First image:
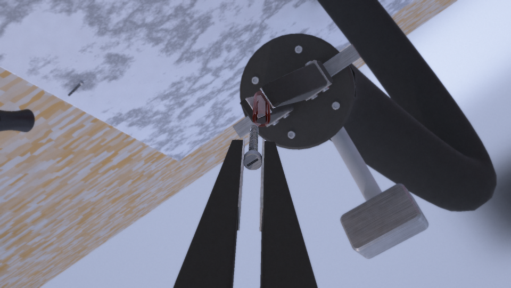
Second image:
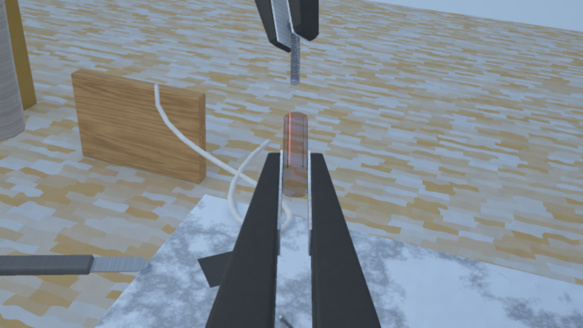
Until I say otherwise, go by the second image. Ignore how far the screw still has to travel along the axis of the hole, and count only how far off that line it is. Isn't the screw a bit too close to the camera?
No
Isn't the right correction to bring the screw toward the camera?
Yes
